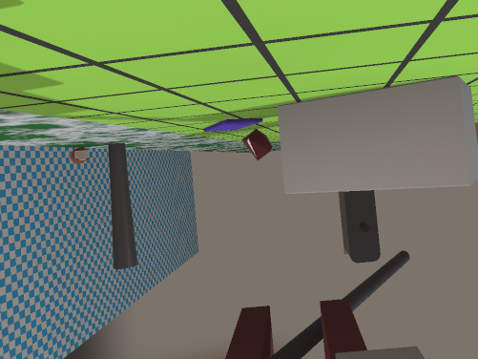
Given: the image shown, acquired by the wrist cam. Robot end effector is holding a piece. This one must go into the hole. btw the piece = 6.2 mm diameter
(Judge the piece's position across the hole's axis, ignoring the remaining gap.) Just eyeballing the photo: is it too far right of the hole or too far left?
It's too far right.

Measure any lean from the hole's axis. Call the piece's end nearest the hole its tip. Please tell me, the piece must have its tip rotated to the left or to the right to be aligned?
To the left.

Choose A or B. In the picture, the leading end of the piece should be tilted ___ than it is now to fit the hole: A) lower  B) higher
A

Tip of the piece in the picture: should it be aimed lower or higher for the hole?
lower

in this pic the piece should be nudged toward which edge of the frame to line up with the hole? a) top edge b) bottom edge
a

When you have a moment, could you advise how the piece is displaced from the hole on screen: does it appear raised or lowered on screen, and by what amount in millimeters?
Lowered, 4 mm

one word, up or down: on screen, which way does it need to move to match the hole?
up
